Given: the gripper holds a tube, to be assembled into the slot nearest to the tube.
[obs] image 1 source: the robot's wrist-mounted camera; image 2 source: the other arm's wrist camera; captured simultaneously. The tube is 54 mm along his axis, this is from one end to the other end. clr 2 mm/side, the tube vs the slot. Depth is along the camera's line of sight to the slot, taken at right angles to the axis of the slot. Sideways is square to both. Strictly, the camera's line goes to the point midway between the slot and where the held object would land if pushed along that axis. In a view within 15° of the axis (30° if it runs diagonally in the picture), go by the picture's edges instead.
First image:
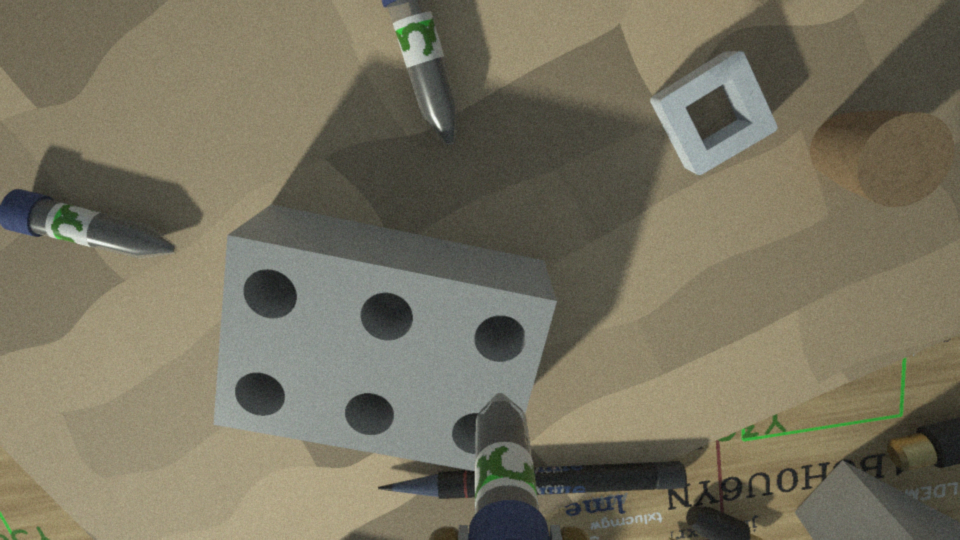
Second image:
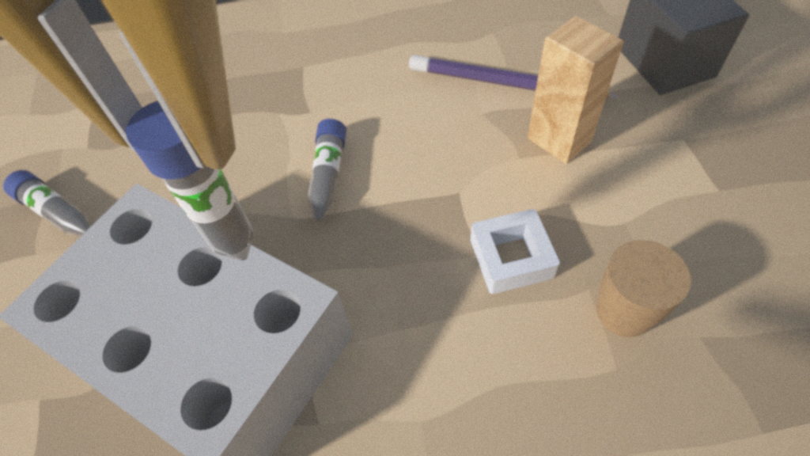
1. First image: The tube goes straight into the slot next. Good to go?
Yes. It's lined up and straight, so slide it straight in.
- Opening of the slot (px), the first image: (500, 338)
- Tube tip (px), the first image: (499, 397)
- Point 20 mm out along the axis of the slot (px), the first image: (502, 371)
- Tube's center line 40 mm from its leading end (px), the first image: (507, 512)
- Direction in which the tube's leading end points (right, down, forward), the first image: [0.00, -0.34, 0.94]
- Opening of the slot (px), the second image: (277, 311)
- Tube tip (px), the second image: (243, 256)
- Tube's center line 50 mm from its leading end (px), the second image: (169, 136)
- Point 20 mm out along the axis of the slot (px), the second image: (260, 283)
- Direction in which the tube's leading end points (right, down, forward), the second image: [0.06, 0.54, 0.84]
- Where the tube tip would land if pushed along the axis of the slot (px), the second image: (275, 308)
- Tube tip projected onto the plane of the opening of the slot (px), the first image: (496, 336)

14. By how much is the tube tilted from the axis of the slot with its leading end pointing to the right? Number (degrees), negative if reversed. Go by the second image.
0.0
